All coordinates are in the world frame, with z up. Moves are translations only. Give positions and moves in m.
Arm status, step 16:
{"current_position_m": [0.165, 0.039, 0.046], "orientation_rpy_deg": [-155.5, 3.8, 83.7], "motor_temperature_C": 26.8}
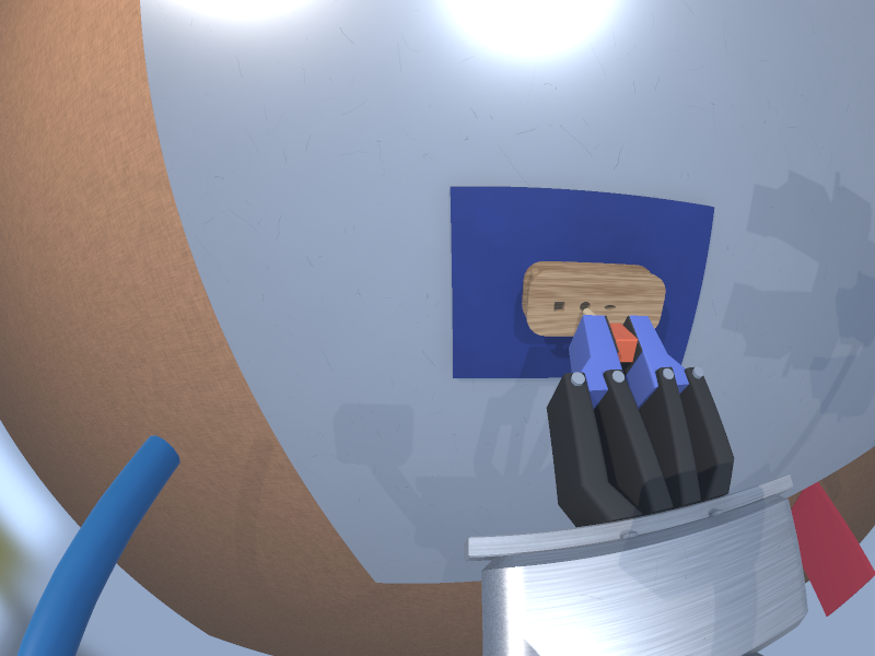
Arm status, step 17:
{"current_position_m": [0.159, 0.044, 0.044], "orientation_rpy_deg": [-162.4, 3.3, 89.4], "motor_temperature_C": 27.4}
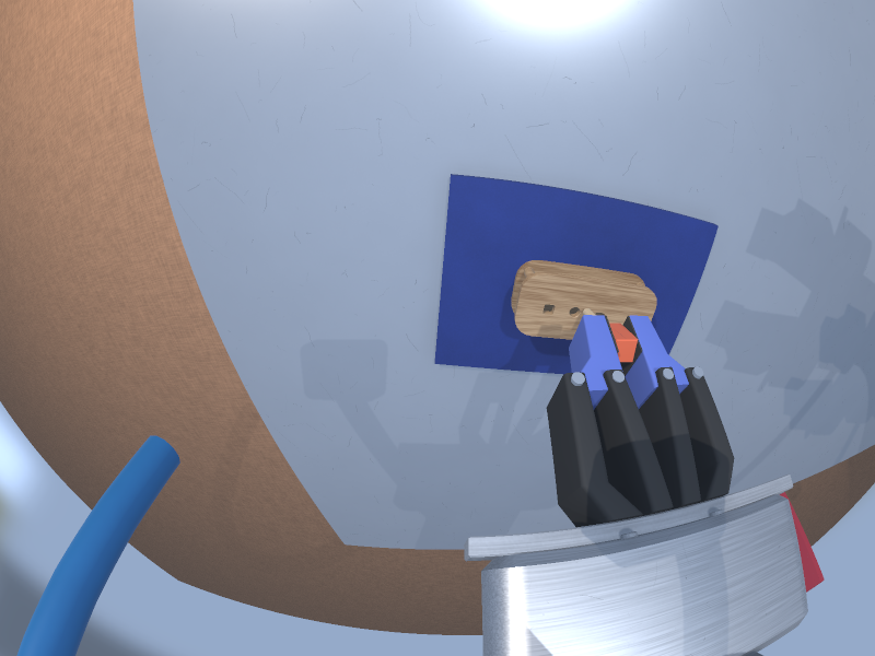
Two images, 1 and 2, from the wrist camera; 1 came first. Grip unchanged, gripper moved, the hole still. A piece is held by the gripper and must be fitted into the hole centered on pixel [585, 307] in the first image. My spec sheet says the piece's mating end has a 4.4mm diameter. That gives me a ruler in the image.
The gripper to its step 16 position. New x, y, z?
[0.165, 0.039, 0.046]
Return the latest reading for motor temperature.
27.4 C
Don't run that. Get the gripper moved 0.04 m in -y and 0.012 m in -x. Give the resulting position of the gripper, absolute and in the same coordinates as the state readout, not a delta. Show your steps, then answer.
Now at [0.159, 0.044, 0.044]
Move by [-0.012, -0.040, 0.000]
x: 0.159 - 0.012 = 0.147
y: 0.044 - 0.040 = 0.004
z: 0.044 + 0.000 = 0.044
=> [0.147, 0.004, 0.044]
